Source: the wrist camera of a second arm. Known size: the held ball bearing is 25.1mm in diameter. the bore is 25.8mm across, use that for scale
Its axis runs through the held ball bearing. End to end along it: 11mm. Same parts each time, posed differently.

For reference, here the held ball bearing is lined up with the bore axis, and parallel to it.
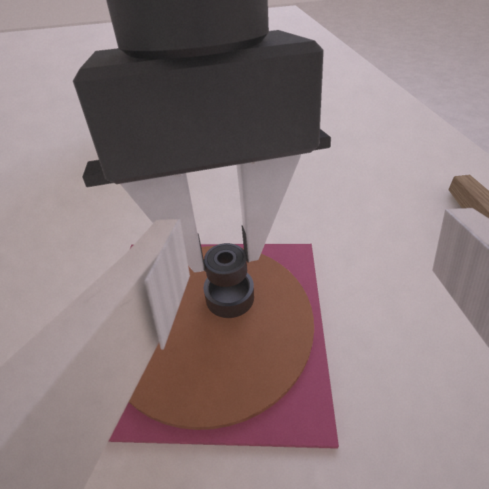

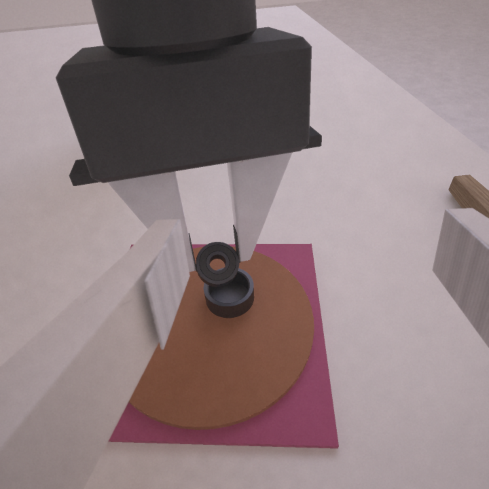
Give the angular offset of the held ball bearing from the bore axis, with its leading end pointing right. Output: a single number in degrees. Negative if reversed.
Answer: -3.8

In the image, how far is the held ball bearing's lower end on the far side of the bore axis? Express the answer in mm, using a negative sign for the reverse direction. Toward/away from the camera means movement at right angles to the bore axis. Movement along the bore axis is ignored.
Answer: 3

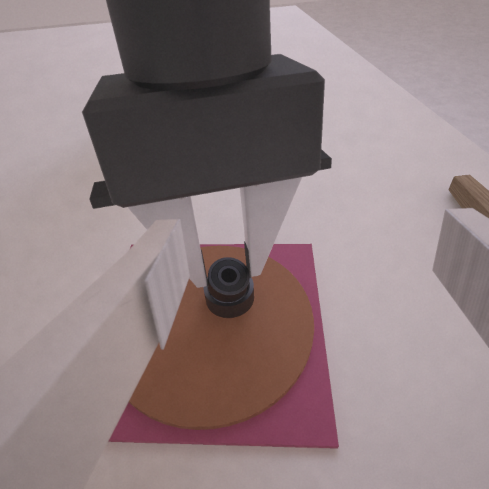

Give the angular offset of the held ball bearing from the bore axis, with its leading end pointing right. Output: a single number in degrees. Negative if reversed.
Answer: -7.9

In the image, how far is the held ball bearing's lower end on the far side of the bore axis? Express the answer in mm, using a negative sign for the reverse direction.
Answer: -2

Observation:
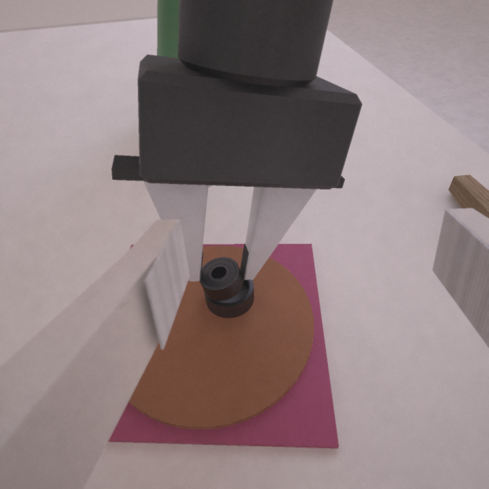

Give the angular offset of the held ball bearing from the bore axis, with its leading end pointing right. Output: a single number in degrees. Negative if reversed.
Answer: 9.3

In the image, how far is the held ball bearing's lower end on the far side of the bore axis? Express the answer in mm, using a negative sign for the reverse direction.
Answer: -2

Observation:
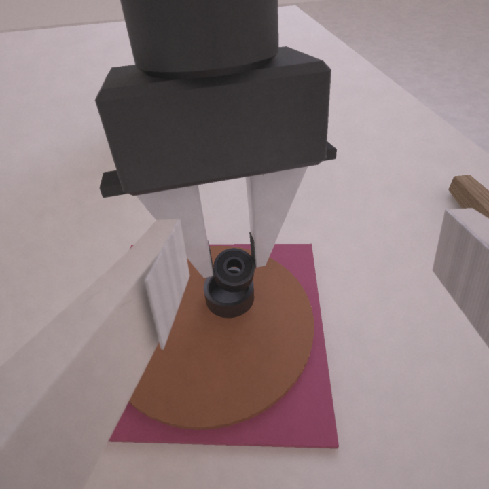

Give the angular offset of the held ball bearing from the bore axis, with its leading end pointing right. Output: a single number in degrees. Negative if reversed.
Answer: -3.0

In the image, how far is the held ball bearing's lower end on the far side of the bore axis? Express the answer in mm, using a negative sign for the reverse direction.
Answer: 4

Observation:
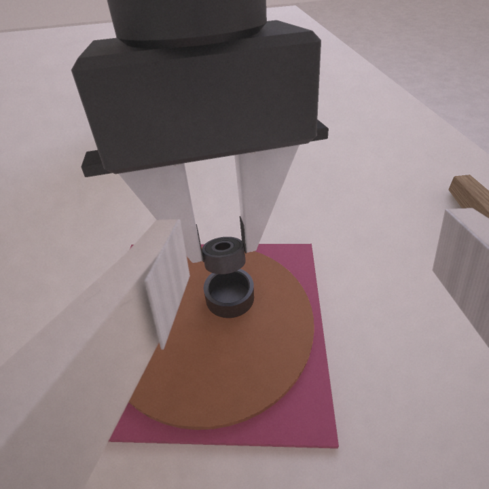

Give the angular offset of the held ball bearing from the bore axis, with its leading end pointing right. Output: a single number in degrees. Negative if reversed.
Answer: 1.4

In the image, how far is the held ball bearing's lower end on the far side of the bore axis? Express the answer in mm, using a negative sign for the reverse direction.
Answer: 4

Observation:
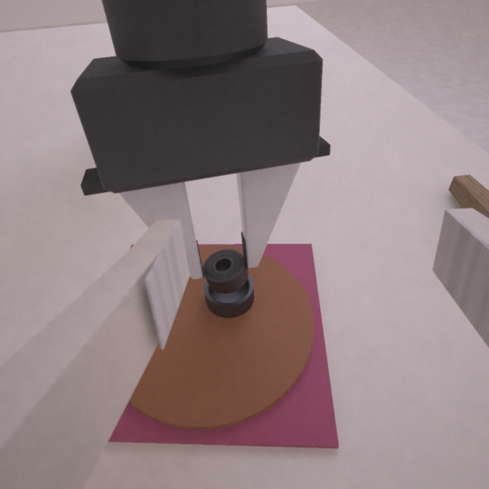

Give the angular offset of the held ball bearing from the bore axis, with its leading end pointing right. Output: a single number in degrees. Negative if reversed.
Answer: 9.4

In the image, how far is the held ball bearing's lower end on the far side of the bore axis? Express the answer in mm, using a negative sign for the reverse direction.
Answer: -3

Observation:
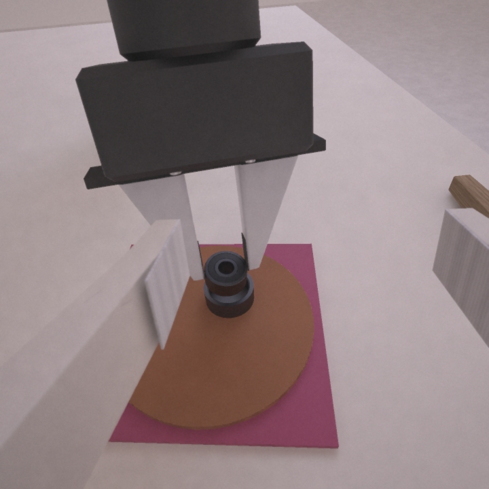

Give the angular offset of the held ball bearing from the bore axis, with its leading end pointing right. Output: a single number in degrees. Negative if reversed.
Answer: -5.3

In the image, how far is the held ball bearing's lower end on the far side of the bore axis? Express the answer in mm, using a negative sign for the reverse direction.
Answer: -4
